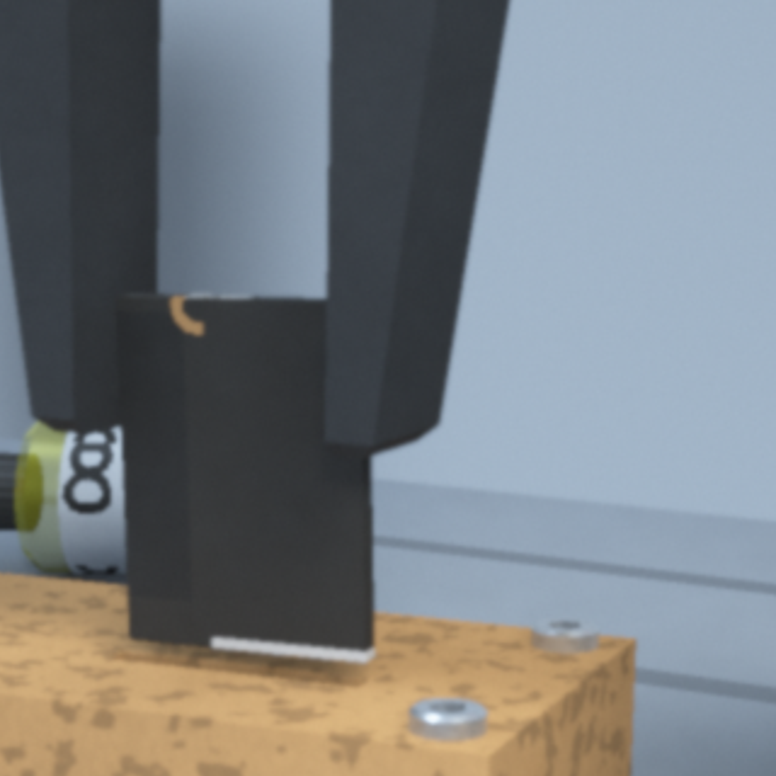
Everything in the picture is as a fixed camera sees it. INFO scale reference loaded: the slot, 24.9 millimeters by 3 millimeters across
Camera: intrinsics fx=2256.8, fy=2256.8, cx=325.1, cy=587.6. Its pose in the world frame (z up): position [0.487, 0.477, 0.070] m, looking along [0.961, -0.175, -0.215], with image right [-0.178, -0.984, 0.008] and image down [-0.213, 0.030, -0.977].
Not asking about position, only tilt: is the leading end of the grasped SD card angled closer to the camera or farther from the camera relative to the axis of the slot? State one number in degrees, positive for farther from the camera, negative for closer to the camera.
1

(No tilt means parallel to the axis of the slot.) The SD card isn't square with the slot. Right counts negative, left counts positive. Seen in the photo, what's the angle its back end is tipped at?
2°

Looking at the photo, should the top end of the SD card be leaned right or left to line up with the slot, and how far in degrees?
Right, 2°

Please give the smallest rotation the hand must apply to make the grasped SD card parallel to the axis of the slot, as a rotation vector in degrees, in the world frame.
[2, 0, 0]

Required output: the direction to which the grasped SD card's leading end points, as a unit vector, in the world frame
[0.01, -0.03, -1.00]

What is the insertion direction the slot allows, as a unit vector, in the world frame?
[0.00, 0.00, -1.00]

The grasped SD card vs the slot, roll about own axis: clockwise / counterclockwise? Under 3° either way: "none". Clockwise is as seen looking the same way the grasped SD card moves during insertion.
none

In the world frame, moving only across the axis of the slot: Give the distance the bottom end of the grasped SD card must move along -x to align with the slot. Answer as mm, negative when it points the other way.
-0.3
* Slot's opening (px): (236, 667)
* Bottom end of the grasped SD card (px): (249, 649)
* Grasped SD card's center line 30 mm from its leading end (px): (240, 319)
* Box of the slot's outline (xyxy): [107, 650, 369, 686]
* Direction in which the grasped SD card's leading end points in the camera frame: [0.02, 0.97, 0.23]
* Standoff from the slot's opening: 1.8 mm
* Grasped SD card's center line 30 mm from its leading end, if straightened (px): (250, 319)
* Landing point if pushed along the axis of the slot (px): (249, 668)
